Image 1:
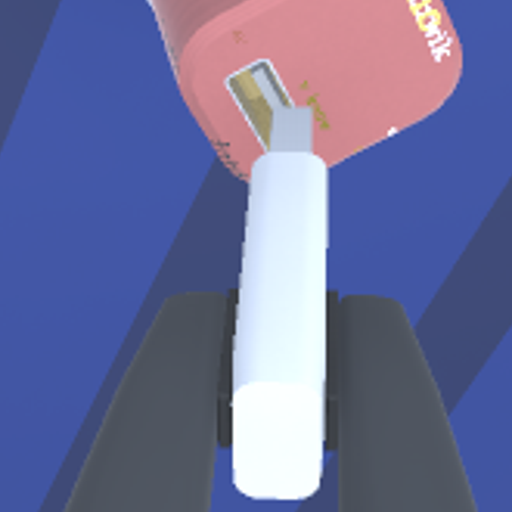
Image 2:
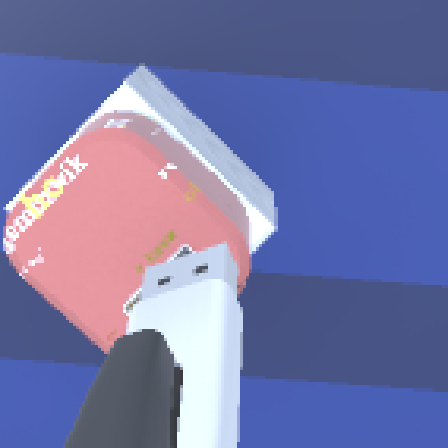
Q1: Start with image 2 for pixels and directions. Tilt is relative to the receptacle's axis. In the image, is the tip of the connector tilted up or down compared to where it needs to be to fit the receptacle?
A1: up
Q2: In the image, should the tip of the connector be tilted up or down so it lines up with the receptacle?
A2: down
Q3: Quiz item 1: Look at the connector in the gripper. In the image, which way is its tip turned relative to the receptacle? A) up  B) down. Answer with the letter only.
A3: A
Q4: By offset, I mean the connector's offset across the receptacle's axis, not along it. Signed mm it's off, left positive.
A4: -3.5 mm
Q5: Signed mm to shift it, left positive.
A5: 3.5 mm
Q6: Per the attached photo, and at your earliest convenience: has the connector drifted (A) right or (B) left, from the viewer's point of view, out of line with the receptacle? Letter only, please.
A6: A
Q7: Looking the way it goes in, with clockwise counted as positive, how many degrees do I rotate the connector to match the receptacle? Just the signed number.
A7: -25
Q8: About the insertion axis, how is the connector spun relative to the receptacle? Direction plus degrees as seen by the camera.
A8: CW 25°
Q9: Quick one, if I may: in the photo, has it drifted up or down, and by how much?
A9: Up, 3.6 mm
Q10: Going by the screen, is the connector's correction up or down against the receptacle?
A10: The correction is down on the screen.
